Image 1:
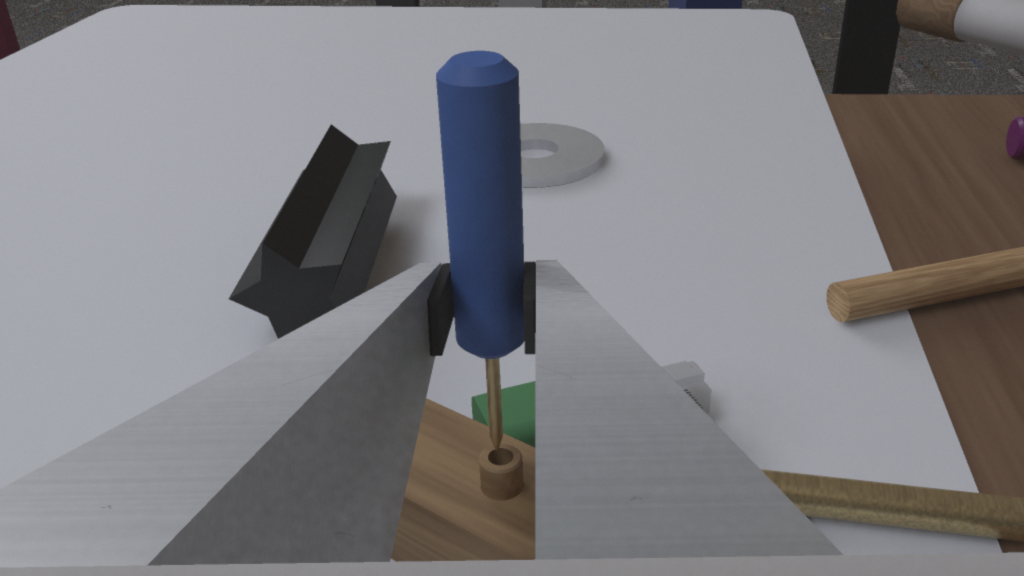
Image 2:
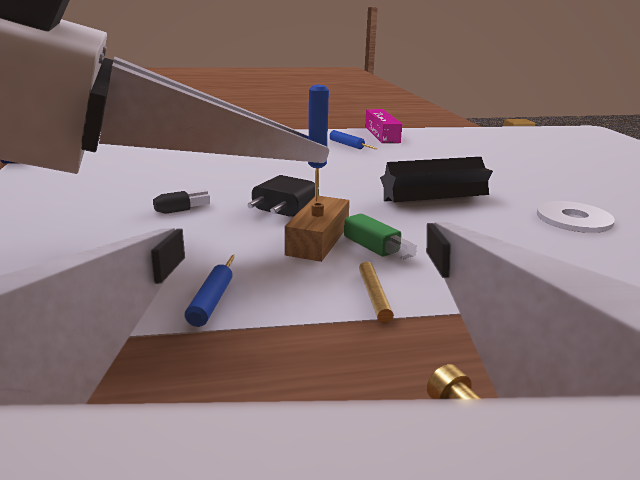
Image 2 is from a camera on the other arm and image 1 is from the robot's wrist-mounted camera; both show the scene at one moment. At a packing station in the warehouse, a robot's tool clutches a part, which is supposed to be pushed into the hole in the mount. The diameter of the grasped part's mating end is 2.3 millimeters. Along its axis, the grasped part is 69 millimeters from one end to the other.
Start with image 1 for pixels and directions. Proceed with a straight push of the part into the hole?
Yes. It's lined up and straight, so push it straight in.
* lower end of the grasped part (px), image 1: (497,450)
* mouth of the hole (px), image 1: (500,456)
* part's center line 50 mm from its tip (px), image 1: (483,188)
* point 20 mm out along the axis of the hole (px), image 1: (495,363)
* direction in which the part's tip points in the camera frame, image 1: [0.03, 0.86, 0.51]
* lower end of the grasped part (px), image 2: (316,201)
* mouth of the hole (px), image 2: (317,204)
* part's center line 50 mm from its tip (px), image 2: (318,119)
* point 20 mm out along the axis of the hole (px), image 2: (318,173)
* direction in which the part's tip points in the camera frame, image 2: [-0.02, 0.91, 0.42]
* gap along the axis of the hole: 2 mm
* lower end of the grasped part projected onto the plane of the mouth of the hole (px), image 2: (316,204)
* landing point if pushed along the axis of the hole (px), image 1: (497,459)
